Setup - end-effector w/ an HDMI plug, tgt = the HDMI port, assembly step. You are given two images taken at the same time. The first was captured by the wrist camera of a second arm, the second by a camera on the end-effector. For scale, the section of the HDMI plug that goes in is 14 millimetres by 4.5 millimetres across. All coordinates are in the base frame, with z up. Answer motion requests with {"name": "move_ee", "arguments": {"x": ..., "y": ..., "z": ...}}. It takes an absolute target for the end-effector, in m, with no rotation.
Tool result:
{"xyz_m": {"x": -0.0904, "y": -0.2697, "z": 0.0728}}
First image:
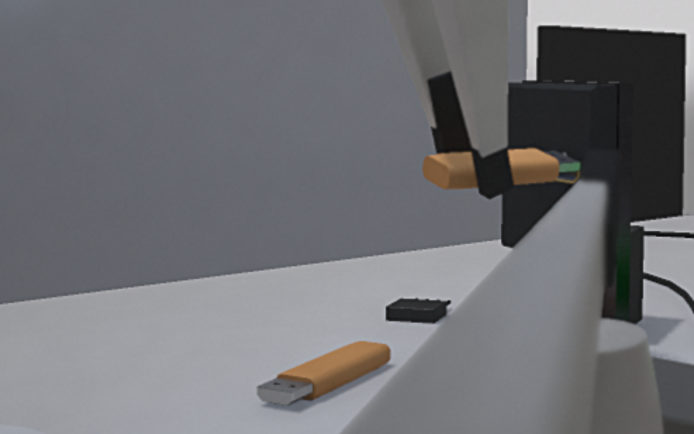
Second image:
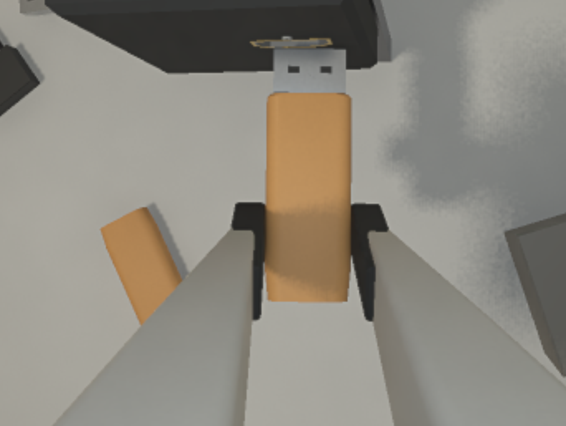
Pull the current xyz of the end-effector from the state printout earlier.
{"x": -0.0904, "y": -0.2697, "z": 0.0728}
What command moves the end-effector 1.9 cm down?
{"name": "move_ee", "arguments": {"x": -0.0904, "y": -0.2697, "z": 0.0538}}
